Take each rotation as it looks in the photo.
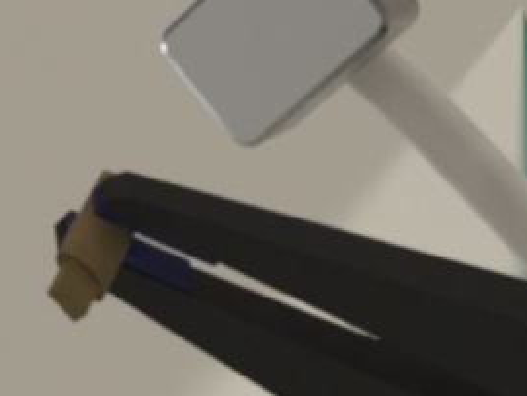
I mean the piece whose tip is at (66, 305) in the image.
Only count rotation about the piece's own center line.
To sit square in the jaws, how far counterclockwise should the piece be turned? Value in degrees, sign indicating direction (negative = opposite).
+9.5
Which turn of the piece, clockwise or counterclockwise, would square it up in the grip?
counterclockwise
